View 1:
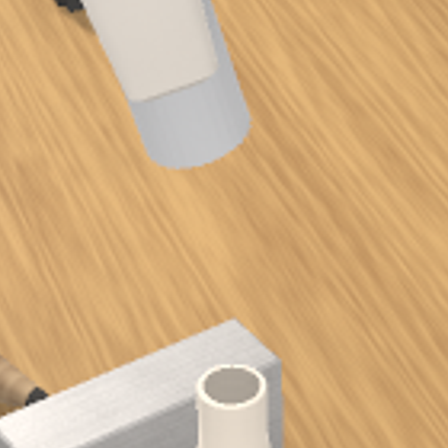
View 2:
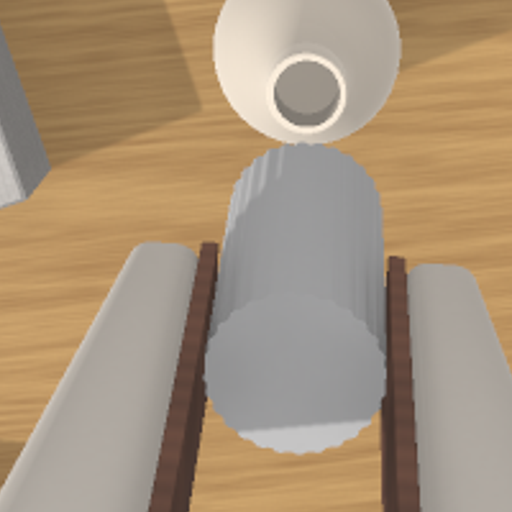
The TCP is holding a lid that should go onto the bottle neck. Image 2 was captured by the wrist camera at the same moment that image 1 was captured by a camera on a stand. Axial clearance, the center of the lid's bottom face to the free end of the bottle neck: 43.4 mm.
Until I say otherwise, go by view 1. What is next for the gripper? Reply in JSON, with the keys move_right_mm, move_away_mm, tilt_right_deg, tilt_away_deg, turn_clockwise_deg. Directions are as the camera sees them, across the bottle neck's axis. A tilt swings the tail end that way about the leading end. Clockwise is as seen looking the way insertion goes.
{"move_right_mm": 3.3, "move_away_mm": 0.6, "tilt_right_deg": 15, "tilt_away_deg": 1, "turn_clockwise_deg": 0}
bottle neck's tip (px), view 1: (231, 385)
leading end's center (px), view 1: (198, 134)
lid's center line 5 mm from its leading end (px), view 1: (187, 103)
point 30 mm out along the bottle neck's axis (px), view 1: (226, 215)
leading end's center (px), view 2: (306, 211)
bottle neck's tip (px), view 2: (307, 93)
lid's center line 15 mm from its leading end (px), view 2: (299, 301)
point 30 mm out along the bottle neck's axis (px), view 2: (307, 145)
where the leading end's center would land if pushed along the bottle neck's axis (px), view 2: (305, 121)
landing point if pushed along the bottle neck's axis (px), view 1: (208, 389)
